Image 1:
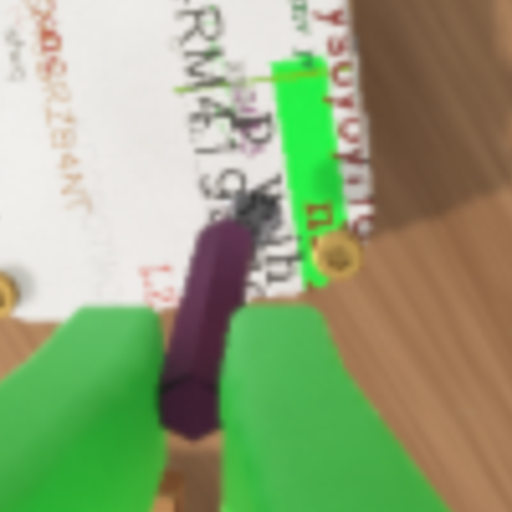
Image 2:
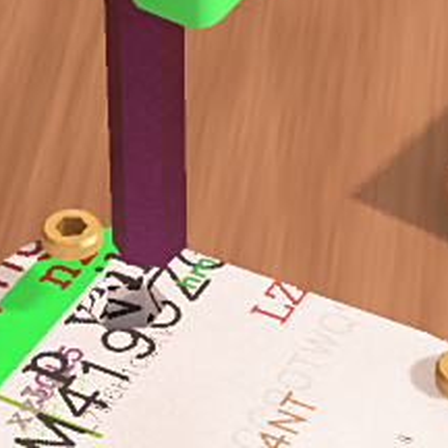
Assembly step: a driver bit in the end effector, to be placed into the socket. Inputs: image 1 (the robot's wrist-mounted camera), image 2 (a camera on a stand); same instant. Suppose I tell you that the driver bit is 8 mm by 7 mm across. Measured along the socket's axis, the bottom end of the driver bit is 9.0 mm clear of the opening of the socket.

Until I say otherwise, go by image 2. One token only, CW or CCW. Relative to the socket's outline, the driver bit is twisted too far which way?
CW
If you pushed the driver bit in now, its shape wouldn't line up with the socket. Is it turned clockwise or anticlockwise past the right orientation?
It's turned clockwise past it.
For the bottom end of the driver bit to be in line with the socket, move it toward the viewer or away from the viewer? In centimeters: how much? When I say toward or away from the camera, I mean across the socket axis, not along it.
0.19 cm away
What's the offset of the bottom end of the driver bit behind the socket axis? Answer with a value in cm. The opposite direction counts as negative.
-0.19
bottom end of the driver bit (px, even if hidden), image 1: (225,244)
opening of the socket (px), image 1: (255,218)
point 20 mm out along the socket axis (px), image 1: (245,275)
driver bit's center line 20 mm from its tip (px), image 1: (212,306)
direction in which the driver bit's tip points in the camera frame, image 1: [0.02, -0.34, 0.94]
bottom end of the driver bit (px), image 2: (149,248)
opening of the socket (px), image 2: (125,303)
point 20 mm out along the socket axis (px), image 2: (122,155)
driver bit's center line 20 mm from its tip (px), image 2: (146,95)
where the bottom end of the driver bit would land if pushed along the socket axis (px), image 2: (150,313)
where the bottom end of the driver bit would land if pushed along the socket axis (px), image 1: (230,219)
